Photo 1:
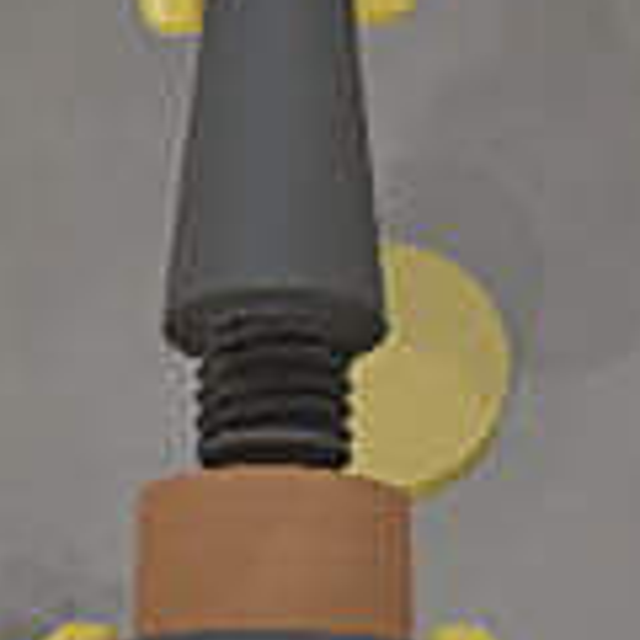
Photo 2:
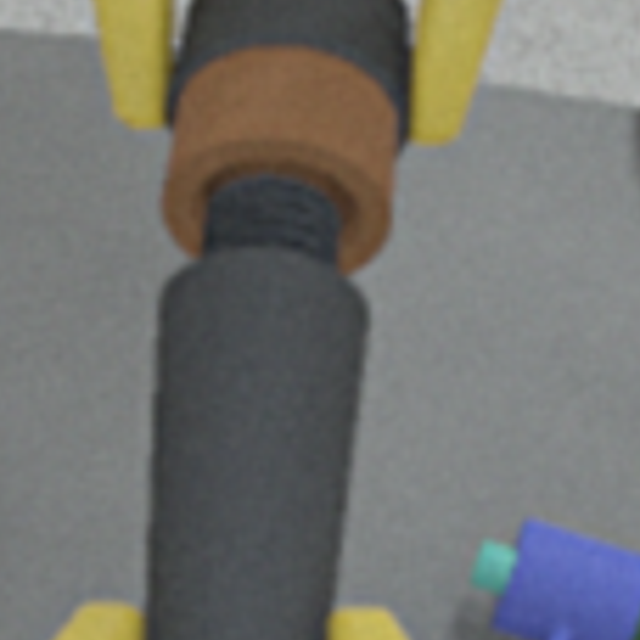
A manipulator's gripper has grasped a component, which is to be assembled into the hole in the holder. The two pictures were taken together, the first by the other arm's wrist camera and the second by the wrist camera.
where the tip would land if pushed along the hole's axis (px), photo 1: (273, 494)
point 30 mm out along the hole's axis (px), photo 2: (251, 437)

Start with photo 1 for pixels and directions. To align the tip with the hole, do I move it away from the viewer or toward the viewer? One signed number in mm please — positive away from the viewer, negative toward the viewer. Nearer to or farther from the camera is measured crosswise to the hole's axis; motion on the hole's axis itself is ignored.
3.7

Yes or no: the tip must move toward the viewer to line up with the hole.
no
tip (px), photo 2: (272, 217)
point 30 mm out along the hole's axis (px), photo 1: (281, 231)
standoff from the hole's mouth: 3.1 mm
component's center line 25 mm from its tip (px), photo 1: (276, 232)
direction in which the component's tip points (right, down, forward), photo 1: [0.02, 0.97, -0.25]
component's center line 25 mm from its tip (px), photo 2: (256, 403)
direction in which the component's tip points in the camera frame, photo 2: [0.04, -0.86, 0.51]

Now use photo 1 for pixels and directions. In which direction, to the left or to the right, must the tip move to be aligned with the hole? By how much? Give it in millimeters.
0.1 mm right
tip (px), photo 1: (274, 463)
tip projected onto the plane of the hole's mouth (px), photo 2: (275, 196)
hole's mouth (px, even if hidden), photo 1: (274, 503)
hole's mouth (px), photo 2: (276, 217)
